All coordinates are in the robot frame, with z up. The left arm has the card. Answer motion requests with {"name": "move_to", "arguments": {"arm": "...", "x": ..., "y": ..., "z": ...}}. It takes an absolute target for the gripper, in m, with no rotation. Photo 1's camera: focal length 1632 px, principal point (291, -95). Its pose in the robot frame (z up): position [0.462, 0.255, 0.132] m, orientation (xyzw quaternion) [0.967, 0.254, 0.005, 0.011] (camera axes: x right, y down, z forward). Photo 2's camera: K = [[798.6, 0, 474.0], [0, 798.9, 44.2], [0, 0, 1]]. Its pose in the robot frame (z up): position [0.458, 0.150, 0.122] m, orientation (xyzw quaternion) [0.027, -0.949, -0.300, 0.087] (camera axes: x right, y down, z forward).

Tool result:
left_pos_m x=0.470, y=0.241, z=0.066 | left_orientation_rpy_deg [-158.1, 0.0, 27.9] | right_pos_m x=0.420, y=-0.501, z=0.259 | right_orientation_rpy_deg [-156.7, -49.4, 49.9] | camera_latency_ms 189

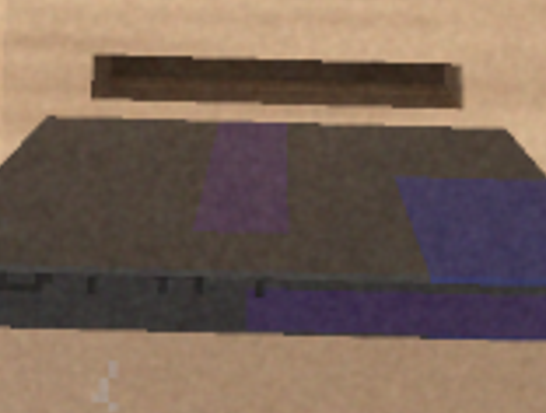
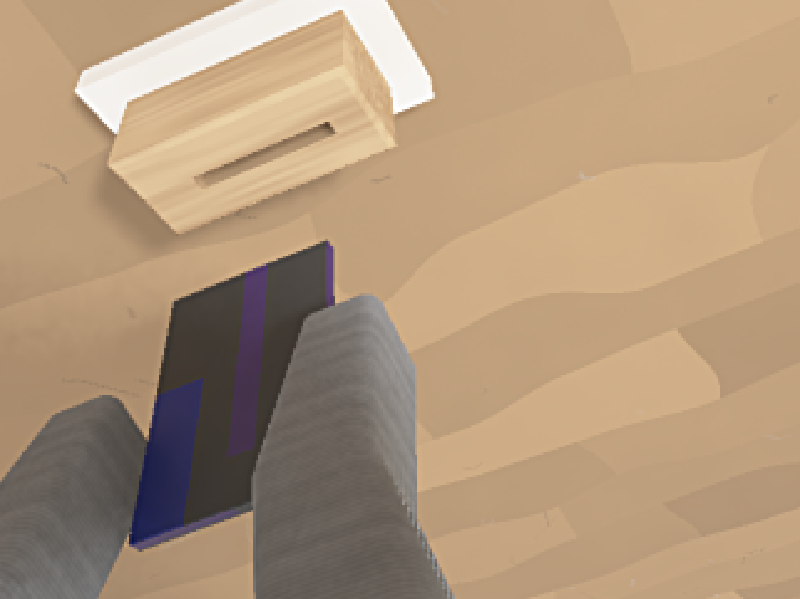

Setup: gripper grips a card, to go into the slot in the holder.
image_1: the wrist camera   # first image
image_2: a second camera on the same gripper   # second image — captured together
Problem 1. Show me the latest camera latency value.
189 ms

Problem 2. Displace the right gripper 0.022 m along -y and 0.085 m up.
{"name": "move_to", "arguments": {"arm": "right", "x": 0.420, "y": -0.523, "z": 0.344}}
